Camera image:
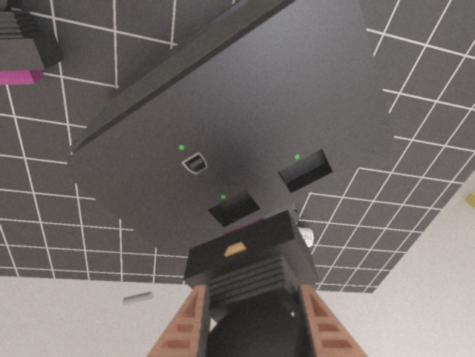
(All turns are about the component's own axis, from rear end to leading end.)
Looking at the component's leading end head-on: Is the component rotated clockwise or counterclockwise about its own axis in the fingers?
clockwise
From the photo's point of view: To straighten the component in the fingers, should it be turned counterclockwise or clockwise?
clockwise
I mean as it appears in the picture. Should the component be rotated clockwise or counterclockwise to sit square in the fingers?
clockwise
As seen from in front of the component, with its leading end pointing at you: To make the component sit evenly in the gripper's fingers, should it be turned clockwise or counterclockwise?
counterclockwise
